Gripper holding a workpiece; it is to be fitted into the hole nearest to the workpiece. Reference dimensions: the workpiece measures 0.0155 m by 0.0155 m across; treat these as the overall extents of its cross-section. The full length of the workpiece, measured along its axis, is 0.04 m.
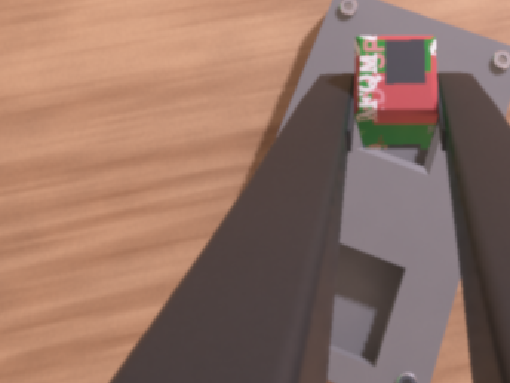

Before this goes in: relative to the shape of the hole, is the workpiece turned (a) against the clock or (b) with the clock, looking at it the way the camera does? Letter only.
a
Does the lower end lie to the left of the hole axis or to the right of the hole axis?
left
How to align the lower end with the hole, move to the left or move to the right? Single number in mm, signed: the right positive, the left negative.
4
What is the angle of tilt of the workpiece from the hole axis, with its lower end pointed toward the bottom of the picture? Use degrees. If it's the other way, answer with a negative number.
1
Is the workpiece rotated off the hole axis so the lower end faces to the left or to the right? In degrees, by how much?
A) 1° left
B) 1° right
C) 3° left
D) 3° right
D
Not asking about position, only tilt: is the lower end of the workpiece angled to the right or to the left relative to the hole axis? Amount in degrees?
3° right
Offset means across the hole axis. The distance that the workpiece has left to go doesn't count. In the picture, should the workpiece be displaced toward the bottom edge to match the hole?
No
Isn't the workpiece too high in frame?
No
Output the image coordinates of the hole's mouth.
(405, 126)
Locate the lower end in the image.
(396, 117)
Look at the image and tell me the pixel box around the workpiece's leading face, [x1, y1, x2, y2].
[368, 90, 424, 145]
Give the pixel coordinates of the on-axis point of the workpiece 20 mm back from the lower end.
(395, 98)
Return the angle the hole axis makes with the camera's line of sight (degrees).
10
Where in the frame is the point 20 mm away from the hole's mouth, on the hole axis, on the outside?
(410, 112)
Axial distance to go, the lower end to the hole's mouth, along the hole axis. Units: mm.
Can't tell exactly when looking along the axis: roughly 10 to 30 mm. A look from the side would help.
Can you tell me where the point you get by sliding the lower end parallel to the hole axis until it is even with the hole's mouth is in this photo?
(391, 133)
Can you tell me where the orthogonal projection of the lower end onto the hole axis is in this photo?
(411, 109)
